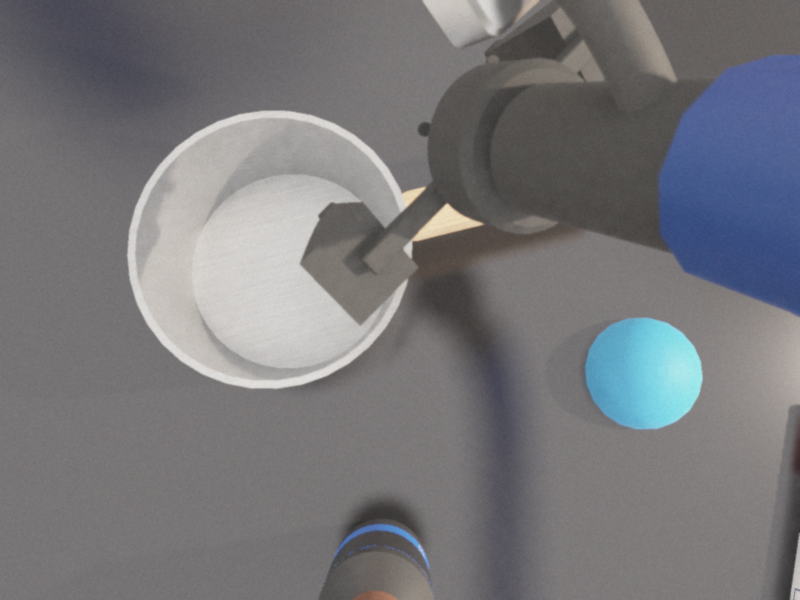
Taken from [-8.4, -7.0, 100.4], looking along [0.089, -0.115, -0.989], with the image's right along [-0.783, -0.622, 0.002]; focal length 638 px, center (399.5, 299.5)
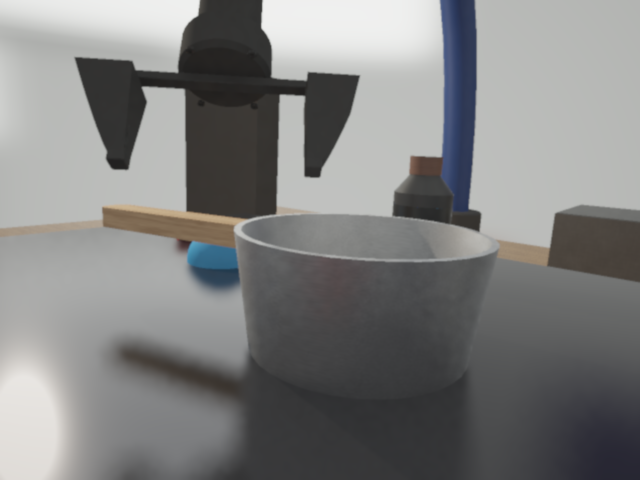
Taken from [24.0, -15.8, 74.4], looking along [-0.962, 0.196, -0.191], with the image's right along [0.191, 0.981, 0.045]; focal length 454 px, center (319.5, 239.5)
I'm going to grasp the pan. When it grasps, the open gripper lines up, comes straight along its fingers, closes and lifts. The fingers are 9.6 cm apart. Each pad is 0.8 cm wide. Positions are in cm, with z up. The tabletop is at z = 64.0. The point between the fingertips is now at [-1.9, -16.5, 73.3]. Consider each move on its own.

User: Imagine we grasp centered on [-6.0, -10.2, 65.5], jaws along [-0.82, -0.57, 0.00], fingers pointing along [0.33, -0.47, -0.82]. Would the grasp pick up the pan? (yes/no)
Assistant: no

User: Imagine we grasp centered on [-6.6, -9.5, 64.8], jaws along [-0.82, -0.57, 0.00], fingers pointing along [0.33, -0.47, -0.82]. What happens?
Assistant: A finger hits the pan on the way in.
